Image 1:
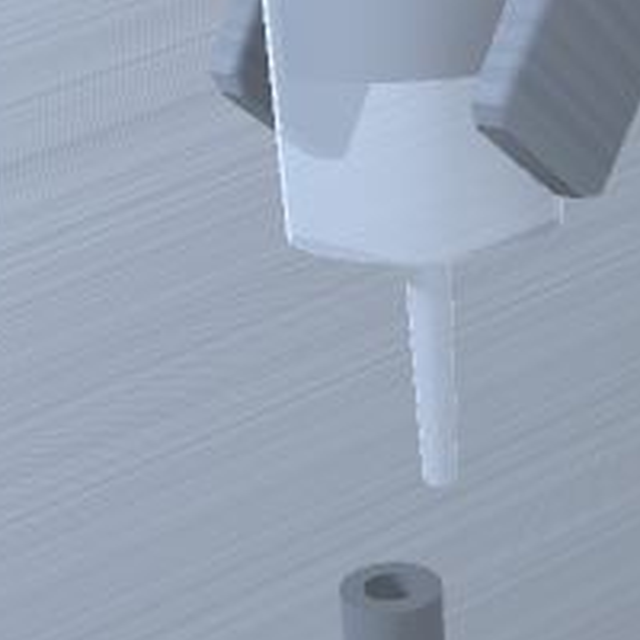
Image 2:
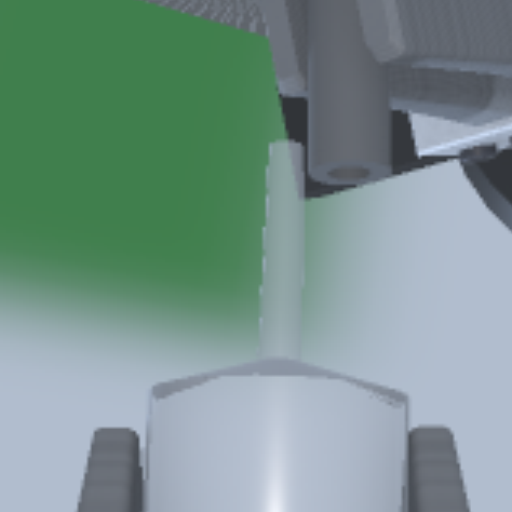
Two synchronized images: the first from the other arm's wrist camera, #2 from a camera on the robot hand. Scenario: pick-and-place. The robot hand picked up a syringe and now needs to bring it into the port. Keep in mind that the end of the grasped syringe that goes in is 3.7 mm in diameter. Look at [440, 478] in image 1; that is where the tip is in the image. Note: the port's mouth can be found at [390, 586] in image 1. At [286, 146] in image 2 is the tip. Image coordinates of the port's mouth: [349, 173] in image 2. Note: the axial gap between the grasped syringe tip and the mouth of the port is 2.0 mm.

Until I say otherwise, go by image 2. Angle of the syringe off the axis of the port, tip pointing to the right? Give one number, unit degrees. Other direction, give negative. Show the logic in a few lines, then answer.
Tip at [286, 146]
20 mm back along its center line: [279, 371]
If it were straight, that would be at [287, 371]
The difference has a component of 8.0 px to the left
At about 11.8 px/mm, that's 8.0 / 11.8 = 0.7 mm
Its back end leans asin(0.7 / 20) = 2° that way, so its tip points to the right
Final answer: 2
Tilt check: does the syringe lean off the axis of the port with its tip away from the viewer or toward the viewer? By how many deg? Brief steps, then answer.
Tip at [286, 146]
20 mm back along its center line: [279, 371]
If it were straight, that would be at [287, 371]
The difference has a component of 0.1 px toward the viewer
At about 1.99 px/mm, that's 0.1 / 1.99 = 0.1 mm
Its back end leans asin(0.1 / 20) = 0° that way
Final answer: 0°
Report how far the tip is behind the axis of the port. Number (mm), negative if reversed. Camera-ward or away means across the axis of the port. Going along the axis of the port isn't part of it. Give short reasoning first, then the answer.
Image 2: tip at [286, 146], port at [349, 173]
Image 1: tip at [440, 478], port at [390, 586]
Let g be the gap along the axis, d the offset away from image 2's camera, and s the offset to the right in image 2
s ≈ -5.9 mm
In image 2 it looks -2.5 mm out along the axis: 0.95 g + 0.3 d + 0.01 s = -2.5
In image 1 it looks 9.1 mm out along the axis: 0.87 g - 0.38 d - 0.31 s = 9.1
Solving: g = 2.0 mm, d = -14.5 mm
Final answer: -14.5
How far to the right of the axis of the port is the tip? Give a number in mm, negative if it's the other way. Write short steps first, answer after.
Tip at [286, 146], port at [349, 173]
Gap along the axis ≈ 2.0 mm
Pushed straight in, it lands at [286, 124]
Its miss has a component of 63.2 px to the left
Scale that way ≈ 10.78 px/mm
Offset = 63.2 / 10.78 = 5.9 mm
Final answer: -5.9
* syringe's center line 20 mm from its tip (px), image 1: [426, 251]
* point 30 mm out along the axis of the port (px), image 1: [370, 204]
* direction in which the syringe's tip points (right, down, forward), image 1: [0.06, 0.89, 0.44]
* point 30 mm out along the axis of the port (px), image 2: [354, 481]
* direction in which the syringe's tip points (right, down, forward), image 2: [0.03, -0.98, 0.21]
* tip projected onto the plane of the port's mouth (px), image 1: [441, 499]
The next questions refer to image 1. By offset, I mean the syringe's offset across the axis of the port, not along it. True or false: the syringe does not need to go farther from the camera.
True
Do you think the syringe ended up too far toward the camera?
No
